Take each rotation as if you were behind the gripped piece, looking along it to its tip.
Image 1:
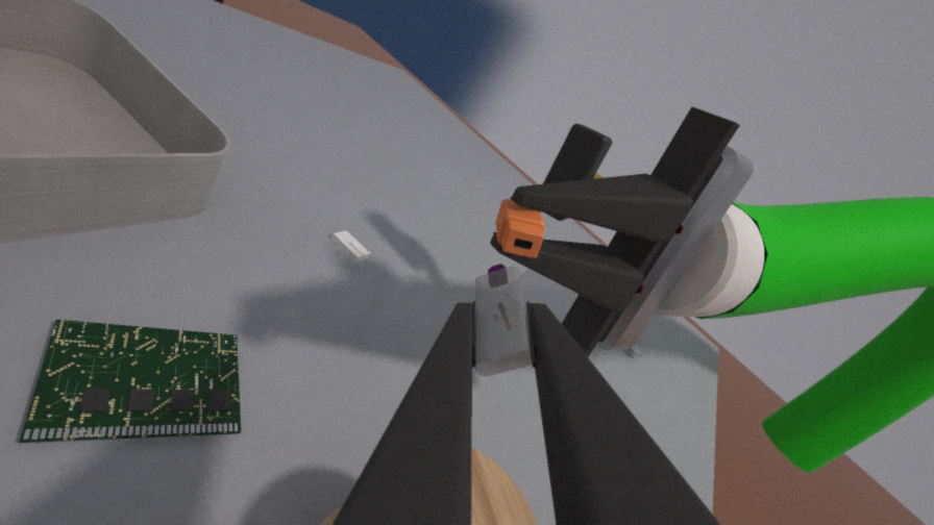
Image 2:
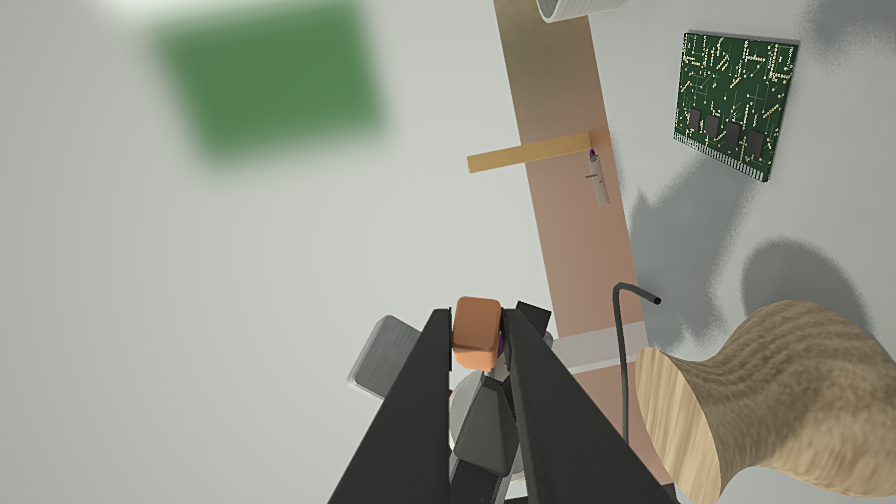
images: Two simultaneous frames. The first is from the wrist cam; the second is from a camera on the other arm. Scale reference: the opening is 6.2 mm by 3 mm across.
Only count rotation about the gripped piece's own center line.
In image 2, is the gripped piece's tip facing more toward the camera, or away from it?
toward
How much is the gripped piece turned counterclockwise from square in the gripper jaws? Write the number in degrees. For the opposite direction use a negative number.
+20
